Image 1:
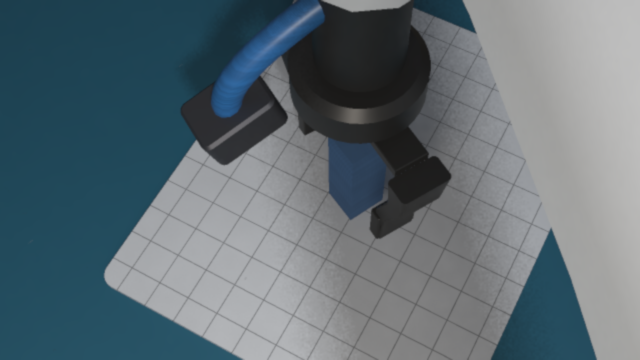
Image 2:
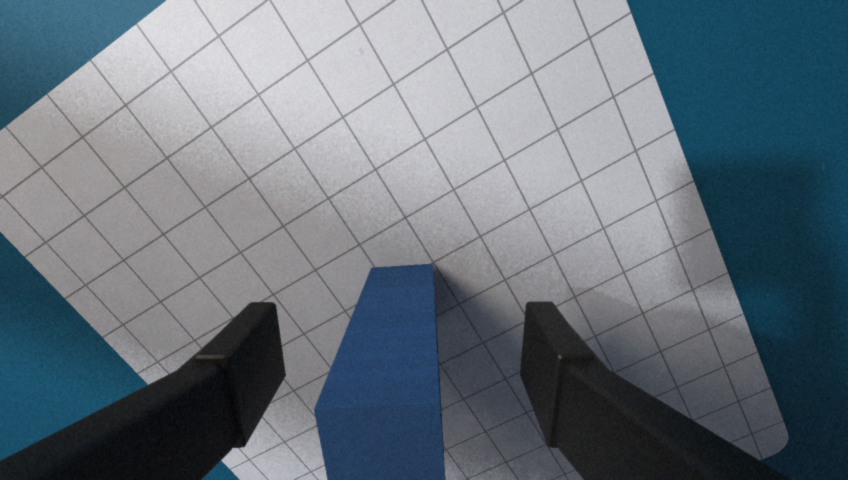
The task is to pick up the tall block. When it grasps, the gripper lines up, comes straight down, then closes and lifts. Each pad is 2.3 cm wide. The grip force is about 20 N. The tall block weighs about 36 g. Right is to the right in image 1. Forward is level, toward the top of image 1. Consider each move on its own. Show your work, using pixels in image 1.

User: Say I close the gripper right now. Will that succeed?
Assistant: Open fingertips: (323, 126) and (387, 218)
Their height above the table: 3.3 cm
Way in: clear.
The fingers overlap it by 3.9 cm from their tips.
Width at the pads: 2.2 cm
Once gripped, the pads press on it head-on.
Weight: about 36 g
Center of mass: (357, 169), 0.3 cm horizontally from the middle of where it's gripped
The pads can hold that.
Answer: Yes.

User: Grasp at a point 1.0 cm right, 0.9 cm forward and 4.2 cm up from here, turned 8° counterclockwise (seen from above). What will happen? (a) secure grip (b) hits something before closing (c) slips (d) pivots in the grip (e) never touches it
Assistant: Open fingertips: (332, 78) and (417, 164)
Their height above the table: 7.5 cm
Way in: clear.
Between the pads: nothing. They close 0.3 cm short of it.
Answer: e

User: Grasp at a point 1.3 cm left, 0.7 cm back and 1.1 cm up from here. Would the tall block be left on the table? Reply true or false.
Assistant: Open fingertips: (299, 128) and (364, 221)
Their height above the table: 4.4 cm
Way in: clear.
The fingers overlap it by 2.8 cm from their tips.
Width at the pads: 2.2 cm
Once gripped, the pads press on it head-on.
Weight: about 36 g
Center of mass: (357, 169), 1.1 cm horizontally from the middle of where it's gripped
The pads can hold that.
Answer: false
